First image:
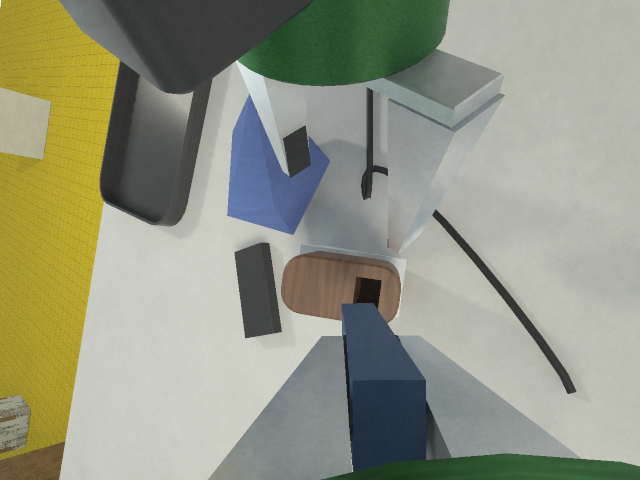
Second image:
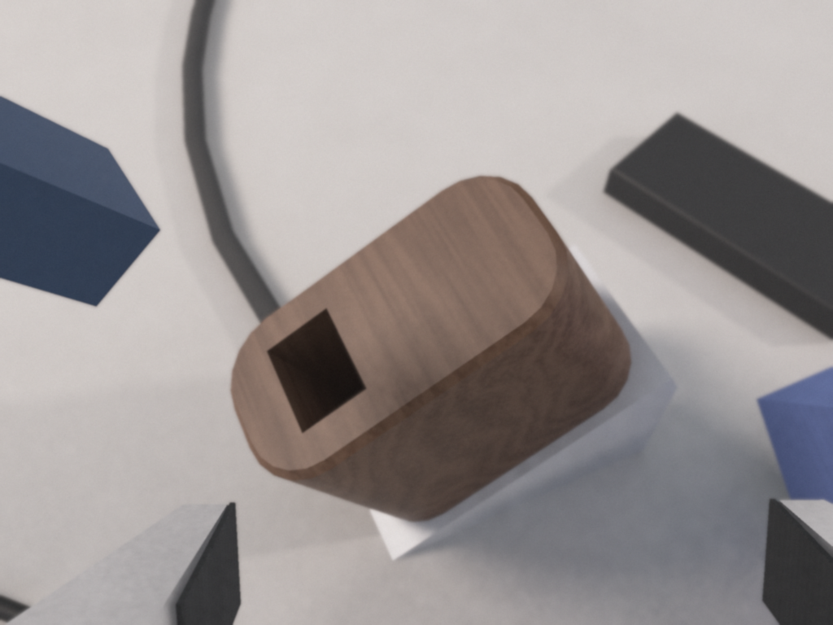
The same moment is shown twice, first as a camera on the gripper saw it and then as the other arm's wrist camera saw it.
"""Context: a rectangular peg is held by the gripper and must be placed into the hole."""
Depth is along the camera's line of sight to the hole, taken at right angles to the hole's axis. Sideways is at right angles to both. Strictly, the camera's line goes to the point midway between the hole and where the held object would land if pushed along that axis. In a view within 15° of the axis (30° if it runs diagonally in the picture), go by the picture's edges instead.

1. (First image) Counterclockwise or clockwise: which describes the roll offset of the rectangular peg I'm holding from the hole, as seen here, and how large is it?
Counterclockwise, 8.3°.
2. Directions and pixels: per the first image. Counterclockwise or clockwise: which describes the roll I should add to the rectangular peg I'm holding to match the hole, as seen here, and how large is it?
Clockwise, 8.3°.
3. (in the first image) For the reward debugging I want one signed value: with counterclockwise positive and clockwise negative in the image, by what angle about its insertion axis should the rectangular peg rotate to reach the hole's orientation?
-8.3°
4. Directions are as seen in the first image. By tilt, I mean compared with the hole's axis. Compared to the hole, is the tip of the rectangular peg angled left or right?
Left.
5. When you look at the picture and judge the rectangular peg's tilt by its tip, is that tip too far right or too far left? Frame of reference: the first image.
The tip is too far left.
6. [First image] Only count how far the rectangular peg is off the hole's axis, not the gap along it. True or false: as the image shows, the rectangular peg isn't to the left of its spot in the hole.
False
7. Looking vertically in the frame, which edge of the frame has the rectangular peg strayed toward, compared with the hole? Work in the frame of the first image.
The bottom edge
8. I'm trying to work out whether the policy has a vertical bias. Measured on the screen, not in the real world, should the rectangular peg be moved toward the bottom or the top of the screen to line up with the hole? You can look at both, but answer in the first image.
Top
